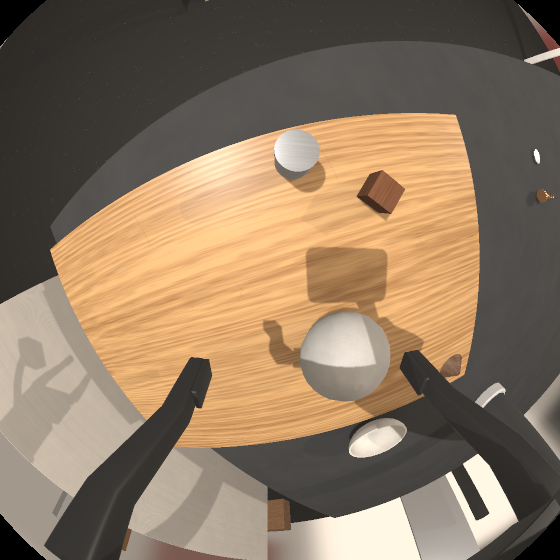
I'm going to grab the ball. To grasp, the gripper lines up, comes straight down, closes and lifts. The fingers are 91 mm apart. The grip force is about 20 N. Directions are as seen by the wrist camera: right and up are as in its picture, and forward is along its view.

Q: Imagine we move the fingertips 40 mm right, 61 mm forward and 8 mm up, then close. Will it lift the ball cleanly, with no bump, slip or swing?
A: No

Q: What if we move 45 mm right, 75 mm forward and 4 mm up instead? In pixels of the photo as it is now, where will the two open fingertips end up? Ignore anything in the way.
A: (298, 326) and (403, 321)

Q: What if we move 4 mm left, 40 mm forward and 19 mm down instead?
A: (225, 370) and (364, 367)

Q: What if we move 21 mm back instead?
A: (195, 386) and (424, 375)

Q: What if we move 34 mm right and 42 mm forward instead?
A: (284, 343) and (412, 335)

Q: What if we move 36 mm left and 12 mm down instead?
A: (148, 381) and (331, 389)

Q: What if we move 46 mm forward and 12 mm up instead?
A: (231, 323) and (369, 321)

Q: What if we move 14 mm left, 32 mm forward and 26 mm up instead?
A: (202, 303) and (357, 303)

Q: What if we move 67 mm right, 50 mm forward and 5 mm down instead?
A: (333, 347) and (439, 336)
